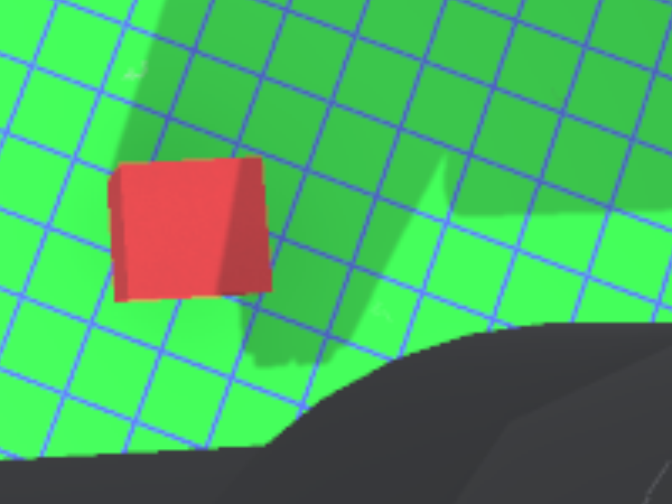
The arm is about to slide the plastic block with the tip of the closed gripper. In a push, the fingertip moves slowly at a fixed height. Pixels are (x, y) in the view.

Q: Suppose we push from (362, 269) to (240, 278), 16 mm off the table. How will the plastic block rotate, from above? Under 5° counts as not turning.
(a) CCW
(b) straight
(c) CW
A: c
